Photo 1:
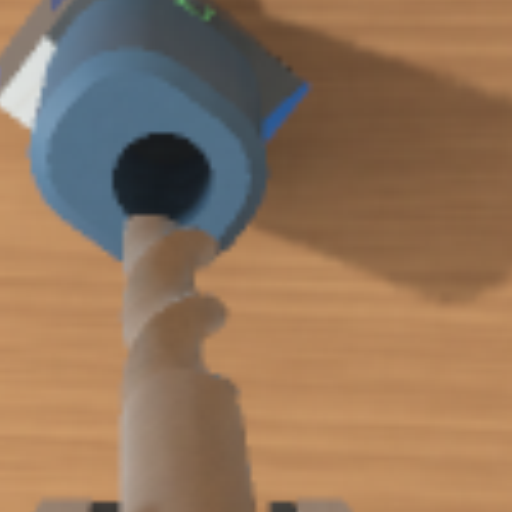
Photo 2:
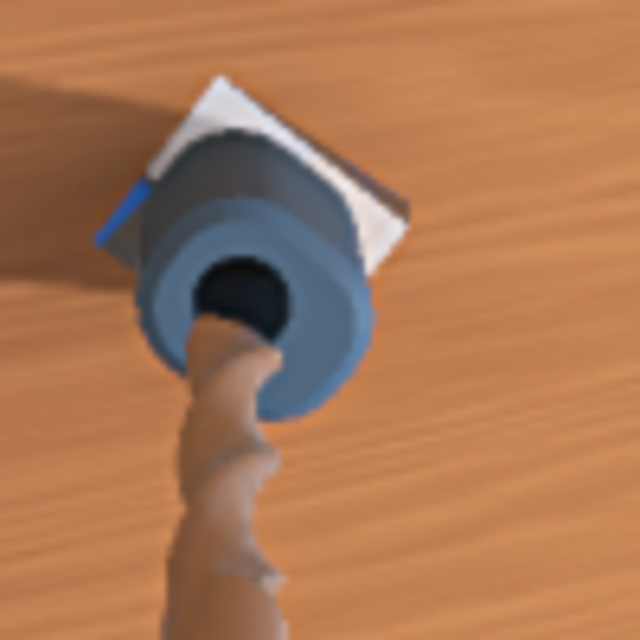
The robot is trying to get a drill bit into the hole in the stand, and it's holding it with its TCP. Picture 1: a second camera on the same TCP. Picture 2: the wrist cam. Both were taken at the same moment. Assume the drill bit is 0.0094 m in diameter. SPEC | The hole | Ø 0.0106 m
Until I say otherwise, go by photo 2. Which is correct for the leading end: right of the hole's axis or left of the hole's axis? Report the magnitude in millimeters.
left, 1 mm
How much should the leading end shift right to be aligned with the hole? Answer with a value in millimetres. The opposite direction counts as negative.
+1
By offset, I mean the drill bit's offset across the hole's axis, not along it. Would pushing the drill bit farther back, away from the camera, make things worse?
No
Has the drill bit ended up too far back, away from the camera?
No
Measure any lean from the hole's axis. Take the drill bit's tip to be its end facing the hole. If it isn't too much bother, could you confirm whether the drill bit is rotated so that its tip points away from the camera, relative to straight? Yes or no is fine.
No
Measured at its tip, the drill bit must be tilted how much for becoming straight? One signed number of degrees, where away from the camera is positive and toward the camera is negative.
+3°
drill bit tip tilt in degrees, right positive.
2
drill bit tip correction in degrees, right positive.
-2
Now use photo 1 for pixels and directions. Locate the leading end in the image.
(169, 242)
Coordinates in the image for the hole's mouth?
(163, 181)
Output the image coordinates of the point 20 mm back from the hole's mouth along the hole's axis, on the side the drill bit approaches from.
(160, 237)
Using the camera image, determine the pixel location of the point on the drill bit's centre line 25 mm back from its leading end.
(174, 309)
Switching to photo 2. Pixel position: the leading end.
(234, 345)
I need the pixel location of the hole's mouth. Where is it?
(241, 304)
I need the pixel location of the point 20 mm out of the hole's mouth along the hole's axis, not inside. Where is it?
(243, 366)
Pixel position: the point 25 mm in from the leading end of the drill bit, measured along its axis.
(230, 449)
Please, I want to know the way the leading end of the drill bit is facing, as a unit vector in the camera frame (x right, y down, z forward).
[-0.04, -0.52, 0.85]
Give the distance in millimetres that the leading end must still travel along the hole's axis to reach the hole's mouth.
17 mm
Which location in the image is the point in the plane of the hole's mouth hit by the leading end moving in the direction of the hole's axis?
(233, 292)
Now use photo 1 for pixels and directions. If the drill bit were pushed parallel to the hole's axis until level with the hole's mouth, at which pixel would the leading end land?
(171, 193)
